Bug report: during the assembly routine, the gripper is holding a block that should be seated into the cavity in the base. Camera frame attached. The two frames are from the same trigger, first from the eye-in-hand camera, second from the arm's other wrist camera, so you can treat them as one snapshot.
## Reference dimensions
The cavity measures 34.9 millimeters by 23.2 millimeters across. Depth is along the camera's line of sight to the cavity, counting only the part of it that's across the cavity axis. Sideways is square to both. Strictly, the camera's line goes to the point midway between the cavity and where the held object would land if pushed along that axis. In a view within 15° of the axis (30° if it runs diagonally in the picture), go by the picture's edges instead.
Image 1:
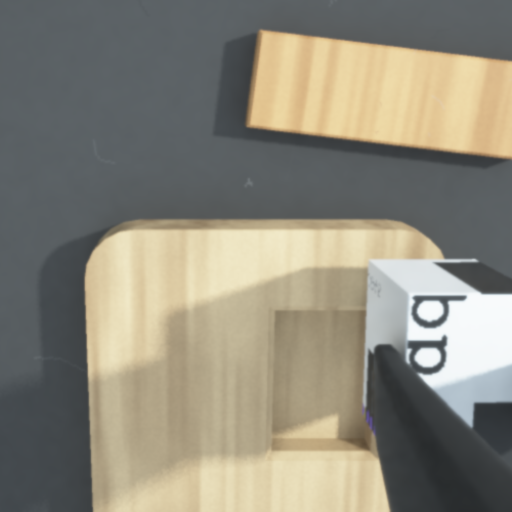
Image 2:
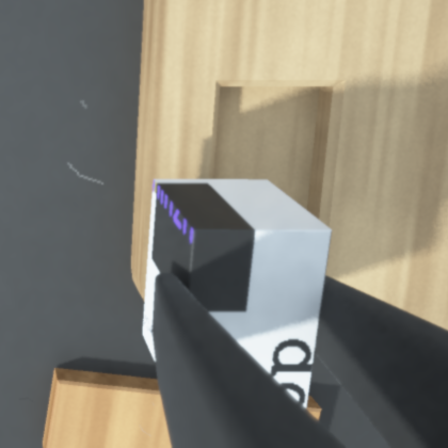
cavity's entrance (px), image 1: (325,385)
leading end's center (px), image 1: (417,337)
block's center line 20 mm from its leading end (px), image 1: (456,377)
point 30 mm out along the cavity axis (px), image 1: (357,463)
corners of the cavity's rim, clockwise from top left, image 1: (275,312), (380,312), (372,454), (272,454)
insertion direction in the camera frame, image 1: [0.00, -0.20, 0.98]
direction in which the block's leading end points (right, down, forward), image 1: [-0.01, -0.14, 0.99]
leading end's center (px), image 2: (202,258)
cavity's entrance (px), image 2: (272,170)
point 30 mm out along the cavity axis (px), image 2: (352,218)
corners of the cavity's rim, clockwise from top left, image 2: (222,87), (337,87), (319,249), (210,249)
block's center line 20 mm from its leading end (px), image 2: (240,310)
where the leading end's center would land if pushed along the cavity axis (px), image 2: (187,241)
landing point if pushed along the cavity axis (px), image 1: (403,320)

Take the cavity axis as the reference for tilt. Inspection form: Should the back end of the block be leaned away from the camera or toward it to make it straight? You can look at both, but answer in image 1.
The back end should be leaned 2° away from the camera.

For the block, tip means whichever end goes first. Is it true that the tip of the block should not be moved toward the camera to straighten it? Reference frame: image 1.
No

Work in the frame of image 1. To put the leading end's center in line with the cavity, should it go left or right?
left

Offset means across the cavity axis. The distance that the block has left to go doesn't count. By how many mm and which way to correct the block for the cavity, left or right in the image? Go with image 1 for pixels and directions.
22.4 mm left

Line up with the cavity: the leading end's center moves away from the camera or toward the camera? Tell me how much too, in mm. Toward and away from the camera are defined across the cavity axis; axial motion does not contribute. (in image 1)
away, 4.6 mm

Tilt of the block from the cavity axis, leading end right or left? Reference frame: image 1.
left

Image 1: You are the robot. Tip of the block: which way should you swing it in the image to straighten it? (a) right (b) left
a

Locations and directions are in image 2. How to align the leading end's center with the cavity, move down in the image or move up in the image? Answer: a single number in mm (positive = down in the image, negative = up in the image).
-15.6

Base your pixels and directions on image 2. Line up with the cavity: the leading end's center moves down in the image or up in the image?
up
